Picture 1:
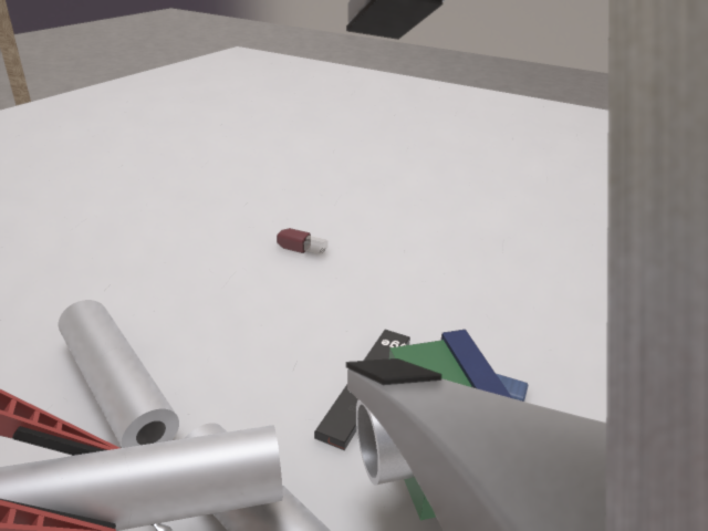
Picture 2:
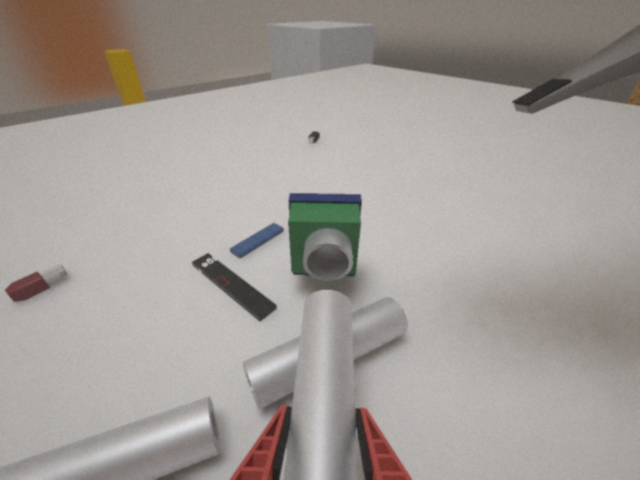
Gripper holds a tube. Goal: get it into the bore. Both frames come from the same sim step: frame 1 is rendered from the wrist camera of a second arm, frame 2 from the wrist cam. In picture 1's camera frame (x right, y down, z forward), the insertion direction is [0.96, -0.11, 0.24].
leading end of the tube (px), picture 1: (277, 462)
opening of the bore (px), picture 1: (367, 440)
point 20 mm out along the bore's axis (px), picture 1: (317, 450)
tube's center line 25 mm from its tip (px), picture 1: (210, 473)
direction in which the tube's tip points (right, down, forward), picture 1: [0.97, -0.09, 0.22]
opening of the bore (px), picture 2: (327, 263)
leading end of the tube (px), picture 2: (327, 306)
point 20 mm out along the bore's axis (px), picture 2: (327, 284)
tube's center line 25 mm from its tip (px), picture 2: (326, 343)
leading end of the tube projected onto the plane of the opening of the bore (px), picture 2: (328, 265)
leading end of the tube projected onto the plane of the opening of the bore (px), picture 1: (367, 445)
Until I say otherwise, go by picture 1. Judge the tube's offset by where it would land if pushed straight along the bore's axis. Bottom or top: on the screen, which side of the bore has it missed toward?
bottom
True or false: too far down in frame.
True
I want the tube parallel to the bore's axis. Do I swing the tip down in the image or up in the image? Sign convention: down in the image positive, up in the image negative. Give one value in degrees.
-1.1
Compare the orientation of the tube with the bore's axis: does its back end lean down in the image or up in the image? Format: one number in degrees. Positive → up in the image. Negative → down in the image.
1.1
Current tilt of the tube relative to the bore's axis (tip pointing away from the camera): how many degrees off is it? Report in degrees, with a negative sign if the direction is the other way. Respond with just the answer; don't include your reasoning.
-0.9
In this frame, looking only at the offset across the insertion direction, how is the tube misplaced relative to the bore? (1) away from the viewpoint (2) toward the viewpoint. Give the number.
1
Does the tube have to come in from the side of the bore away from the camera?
Yes
